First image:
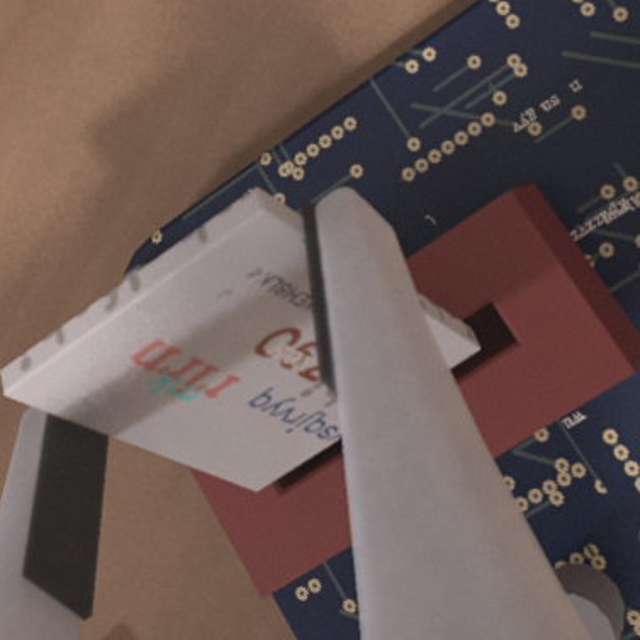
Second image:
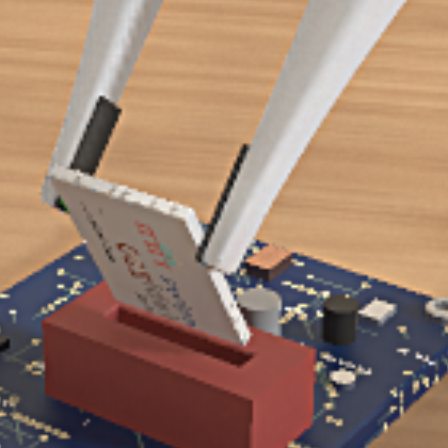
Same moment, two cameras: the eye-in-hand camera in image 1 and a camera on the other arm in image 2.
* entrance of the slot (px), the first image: (383, 398)
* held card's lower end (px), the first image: (362, 412)
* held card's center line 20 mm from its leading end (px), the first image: (226, 343)
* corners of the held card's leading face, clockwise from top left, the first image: (251, 470), (471, 328), (481, 349), (258, 492)
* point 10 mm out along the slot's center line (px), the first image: (351, 423)
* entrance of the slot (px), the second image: (177, 334)
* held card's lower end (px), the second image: (182, 318)
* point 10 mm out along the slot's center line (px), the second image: (177, 278)
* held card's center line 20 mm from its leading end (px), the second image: (143, 241)
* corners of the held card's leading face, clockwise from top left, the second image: (123, 290), (251, 336), (244, 347), (116, 300)
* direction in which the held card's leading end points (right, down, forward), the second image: [0.27, 0.55, 0.79]
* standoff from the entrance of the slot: 3.4 mm
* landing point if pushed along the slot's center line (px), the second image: (182, 337)
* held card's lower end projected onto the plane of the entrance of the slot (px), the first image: (373, 403)
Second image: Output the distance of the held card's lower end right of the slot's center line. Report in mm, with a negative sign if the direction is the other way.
+0.8
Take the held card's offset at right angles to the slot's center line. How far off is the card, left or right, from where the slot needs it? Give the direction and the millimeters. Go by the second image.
0.8 mm right
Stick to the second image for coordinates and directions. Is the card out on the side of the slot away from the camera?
No
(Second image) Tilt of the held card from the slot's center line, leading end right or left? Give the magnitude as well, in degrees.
16° right
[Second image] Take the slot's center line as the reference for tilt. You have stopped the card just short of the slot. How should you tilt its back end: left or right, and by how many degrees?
Right, 16°
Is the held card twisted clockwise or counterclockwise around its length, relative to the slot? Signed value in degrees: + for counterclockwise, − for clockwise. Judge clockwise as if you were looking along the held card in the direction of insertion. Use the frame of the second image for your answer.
0
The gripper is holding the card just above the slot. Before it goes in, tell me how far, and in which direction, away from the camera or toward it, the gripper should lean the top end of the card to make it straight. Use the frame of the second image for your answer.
25 degrees, away from the camera
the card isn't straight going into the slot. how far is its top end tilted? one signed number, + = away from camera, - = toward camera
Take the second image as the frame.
-25°
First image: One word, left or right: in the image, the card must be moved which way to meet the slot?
right
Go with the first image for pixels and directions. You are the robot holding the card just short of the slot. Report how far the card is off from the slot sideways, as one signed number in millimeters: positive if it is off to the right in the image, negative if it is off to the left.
-0.9 mm
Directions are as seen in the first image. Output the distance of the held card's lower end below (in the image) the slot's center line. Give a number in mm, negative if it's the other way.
+0.5
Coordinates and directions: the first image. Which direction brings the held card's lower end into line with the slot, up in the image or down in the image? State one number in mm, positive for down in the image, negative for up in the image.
-0.5
